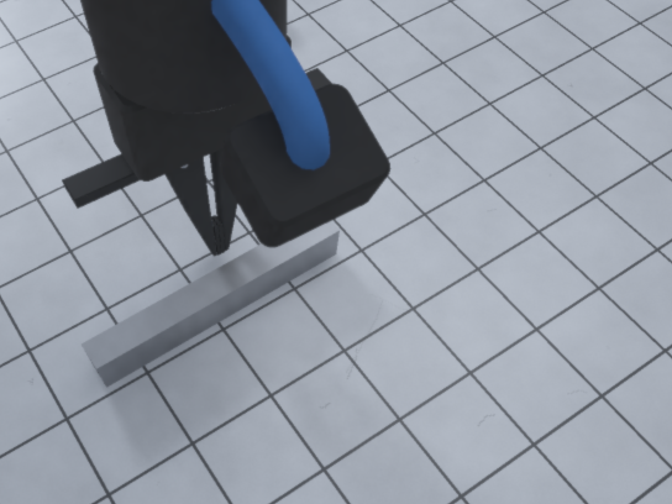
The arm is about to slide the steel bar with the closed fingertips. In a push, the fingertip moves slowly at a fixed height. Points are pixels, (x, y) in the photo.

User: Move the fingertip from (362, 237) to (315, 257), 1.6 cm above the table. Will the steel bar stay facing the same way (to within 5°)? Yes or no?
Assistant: Yes
